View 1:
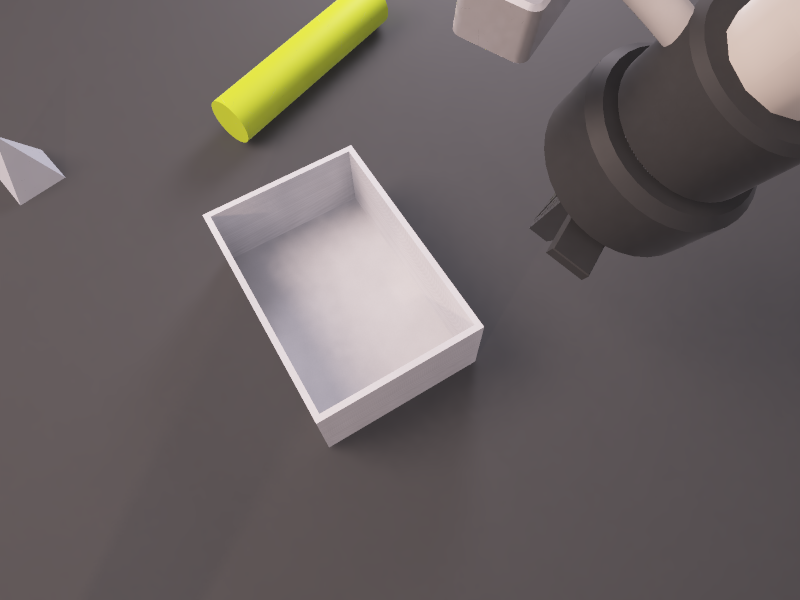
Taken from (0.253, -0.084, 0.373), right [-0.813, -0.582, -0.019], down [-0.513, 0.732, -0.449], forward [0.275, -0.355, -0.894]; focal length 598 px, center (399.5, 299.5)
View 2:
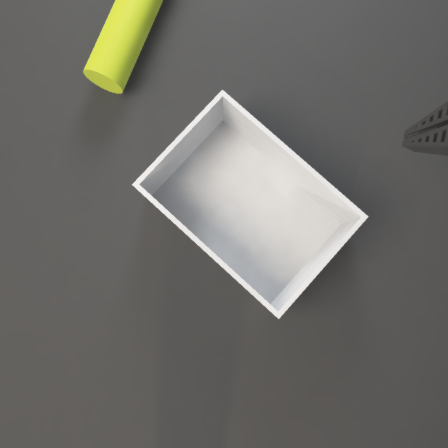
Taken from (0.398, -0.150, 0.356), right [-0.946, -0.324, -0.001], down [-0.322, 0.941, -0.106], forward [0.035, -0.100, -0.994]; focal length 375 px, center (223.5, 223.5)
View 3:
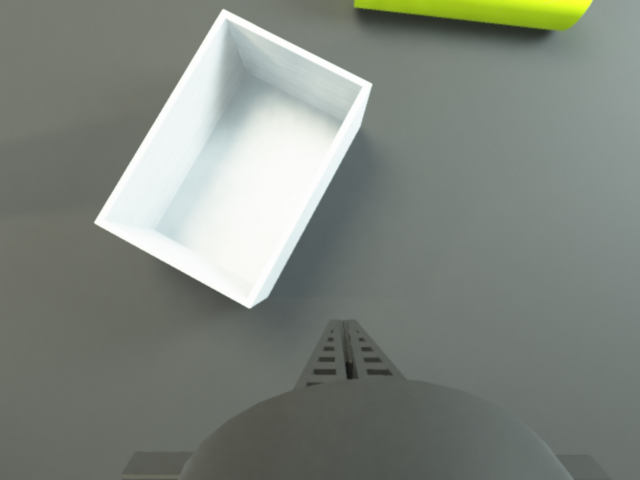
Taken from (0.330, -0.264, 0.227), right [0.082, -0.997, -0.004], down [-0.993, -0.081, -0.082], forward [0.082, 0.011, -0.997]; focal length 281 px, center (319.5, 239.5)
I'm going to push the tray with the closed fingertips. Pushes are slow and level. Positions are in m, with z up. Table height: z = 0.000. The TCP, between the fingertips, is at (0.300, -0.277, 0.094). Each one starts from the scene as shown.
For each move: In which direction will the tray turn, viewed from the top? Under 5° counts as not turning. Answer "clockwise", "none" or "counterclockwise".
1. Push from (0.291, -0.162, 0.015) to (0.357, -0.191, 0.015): none
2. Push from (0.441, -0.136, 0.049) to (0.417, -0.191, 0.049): clockwise
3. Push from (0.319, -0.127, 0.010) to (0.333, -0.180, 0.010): counterclockwise
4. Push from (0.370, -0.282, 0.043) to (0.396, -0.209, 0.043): none
